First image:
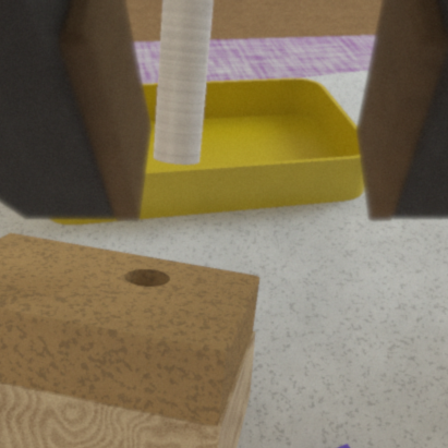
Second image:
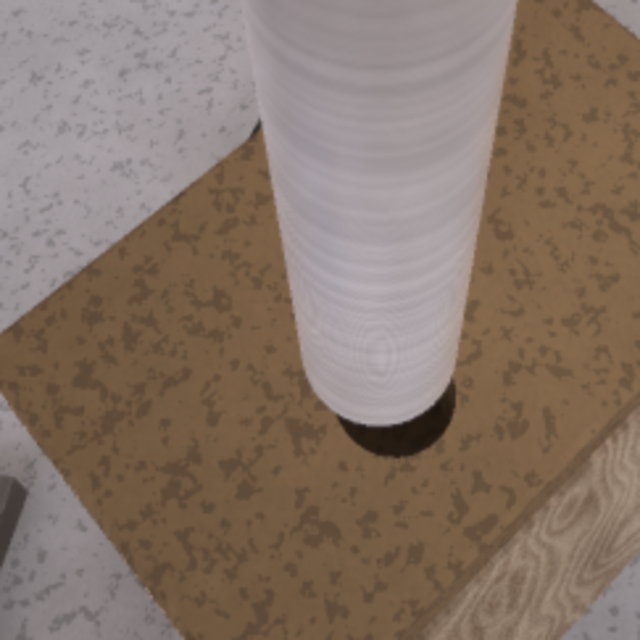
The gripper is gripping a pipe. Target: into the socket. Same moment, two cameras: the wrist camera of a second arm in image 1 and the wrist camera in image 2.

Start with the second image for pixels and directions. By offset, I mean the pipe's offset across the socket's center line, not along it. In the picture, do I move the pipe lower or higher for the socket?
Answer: Move it higher in the picture.

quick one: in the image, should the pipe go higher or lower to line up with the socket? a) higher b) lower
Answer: a

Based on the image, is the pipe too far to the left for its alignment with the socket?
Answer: Yes
